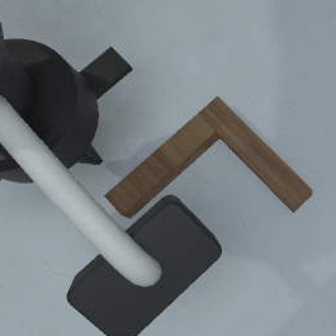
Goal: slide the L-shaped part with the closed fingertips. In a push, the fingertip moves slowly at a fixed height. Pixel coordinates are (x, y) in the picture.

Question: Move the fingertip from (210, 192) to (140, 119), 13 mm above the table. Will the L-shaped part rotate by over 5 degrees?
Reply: Yes
